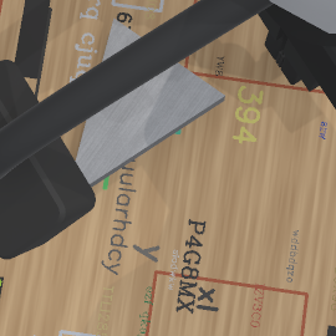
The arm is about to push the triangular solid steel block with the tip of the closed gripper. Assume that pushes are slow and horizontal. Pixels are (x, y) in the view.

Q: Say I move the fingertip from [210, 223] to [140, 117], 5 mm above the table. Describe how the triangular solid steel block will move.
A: It slides along with almost no turn.
